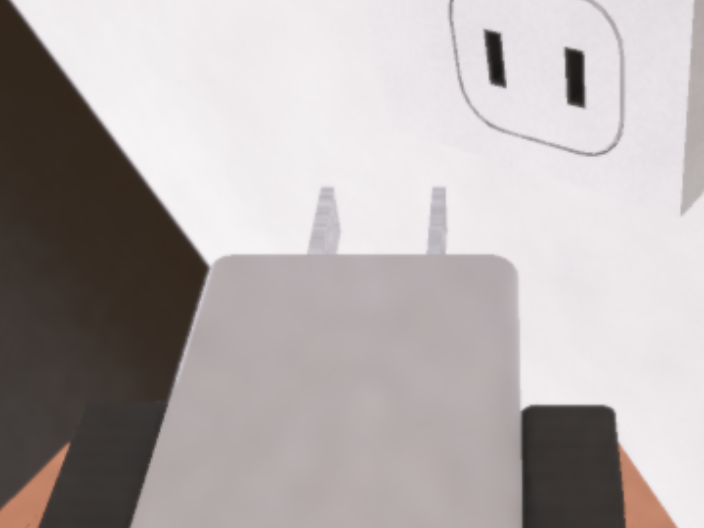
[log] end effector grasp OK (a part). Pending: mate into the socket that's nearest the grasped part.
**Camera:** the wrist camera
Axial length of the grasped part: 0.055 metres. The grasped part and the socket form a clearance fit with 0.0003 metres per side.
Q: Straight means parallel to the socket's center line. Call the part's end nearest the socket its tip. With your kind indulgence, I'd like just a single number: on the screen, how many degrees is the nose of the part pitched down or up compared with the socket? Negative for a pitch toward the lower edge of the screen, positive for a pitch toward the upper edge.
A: +24°
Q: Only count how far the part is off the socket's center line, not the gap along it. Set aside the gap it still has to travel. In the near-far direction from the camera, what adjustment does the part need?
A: Move it nearer the camera.
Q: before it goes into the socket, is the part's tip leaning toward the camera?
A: no
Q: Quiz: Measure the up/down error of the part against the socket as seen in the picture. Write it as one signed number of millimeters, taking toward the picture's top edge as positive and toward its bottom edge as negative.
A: -1 mm
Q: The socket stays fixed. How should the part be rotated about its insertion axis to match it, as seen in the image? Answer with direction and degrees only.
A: counterclockwise 7 degrees
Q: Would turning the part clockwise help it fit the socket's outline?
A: No.
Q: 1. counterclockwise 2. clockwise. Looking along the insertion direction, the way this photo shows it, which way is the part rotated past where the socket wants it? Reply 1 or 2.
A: 2
